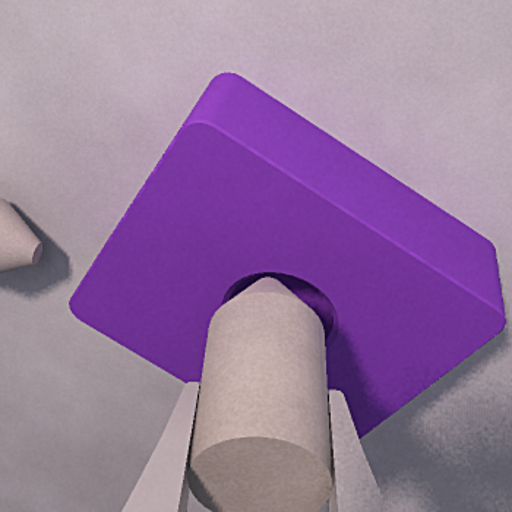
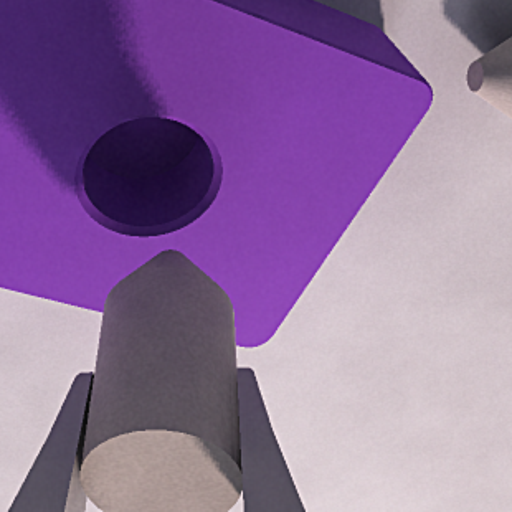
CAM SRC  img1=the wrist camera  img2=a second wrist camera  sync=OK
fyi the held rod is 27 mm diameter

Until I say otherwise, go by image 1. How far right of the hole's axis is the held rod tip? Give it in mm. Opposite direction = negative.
-4.8

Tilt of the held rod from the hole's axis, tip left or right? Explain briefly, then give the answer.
Tip at x=268, y=288
50 mm back along its center line: x=260, y=467
If it were straight, that would be at x=219, y=461
The difference has a component of 41.0 px right
At about 5.27 px/mm, that's 41.0 / 5.27 = 7.8 mm
Its tail end leans asin(7.8 / 50) = 9° that way, so its tip points left
So: left

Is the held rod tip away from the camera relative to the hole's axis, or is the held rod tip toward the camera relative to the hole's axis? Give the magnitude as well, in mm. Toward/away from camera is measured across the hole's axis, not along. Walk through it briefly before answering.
Image 1: tip at x=268, y=288, hole at x=279, y=318
Image 2: tip at x=170, y=262, hole at x=149, y=178
Let g be the gap along the axis, d the offset away from image 1's camera, and s the offset to the right in image 1
s ≈ -4.8 mm
In image 1 it looks -6.6 mm out along the axis: 0.71 g + 0.71 d + 0.01 s = -6.6
In image 2 it looks 19.3 mm out along the axis: 0.58 g - 0.8 d - 0.15 s = 19.3
Solving: g = 8.1 mm, d = -17.3 mm
So: toward, 17.3 mm

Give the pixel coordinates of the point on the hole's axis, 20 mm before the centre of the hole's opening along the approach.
x=265, y=374

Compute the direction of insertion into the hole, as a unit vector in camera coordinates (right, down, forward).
[0.21, -0.51, 0.84]

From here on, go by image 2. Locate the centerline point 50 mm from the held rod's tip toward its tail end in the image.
x=161, y=464

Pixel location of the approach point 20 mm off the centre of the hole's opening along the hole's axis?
x=159, y=236

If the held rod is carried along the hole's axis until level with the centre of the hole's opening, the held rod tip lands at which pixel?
x=166, y=238

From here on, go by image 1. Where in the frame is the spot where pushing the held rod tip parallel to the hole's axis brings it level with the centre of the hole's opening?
x=274, y=267
